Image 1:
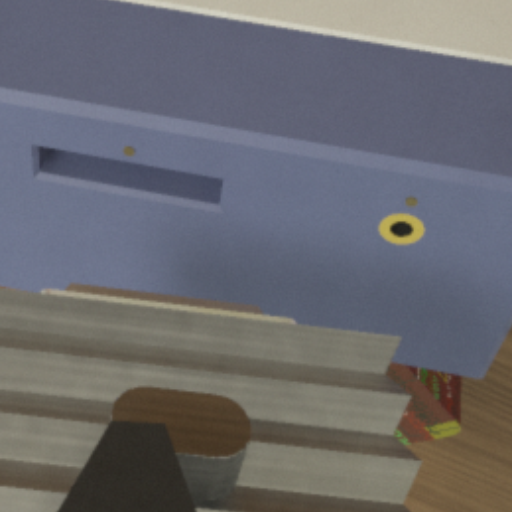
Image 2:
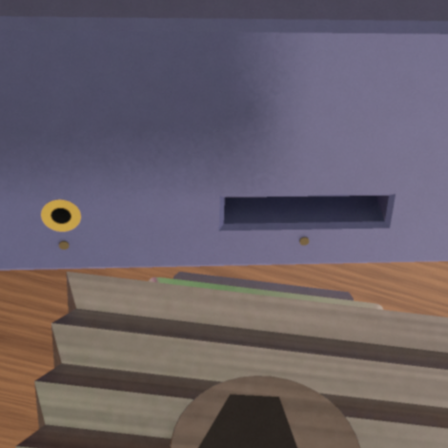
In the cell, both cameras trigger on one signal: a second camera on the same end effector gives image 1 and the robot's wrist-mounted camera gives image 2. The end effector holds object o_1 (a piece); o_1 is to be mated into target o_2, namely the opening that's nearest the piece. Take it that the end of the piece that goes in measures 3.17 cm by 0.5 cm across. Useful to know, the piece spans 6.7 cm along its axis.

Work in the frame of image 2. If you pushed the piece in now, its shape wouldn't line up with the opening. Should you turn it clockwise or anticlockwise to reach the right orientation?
Turn it anticlockwise.
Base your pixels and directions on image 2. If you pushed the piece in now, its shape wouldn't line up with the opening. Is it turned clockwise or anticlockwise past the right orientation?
It's turned clockwise past it.
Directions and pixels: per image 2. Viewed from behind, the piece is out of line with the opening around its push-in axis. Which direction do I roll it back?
Counterclockwise
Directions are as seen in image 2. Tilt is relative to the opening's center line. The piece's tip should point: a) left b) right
a
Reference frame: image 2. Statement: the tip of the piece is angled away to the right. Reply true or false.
true
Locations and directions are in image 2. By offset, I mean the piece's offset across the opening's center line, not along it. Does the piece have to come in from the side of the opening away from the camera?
No
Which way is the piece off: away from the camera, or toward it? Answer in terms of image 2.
toward
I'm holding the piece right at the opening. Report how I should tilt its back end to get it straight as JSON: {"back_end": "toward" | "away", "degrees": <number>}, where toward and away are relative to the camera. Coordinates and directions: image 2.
{"back_end": "toward", "degrees": 4}
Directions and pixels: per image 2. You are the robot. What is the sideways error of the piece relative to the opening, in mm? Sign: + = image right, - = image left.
-10.9 mm
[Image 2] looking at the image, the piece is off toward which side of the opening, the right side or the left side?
the left side
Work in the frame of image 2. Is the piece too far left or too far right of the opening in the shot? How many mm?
Left, 10.9 mm
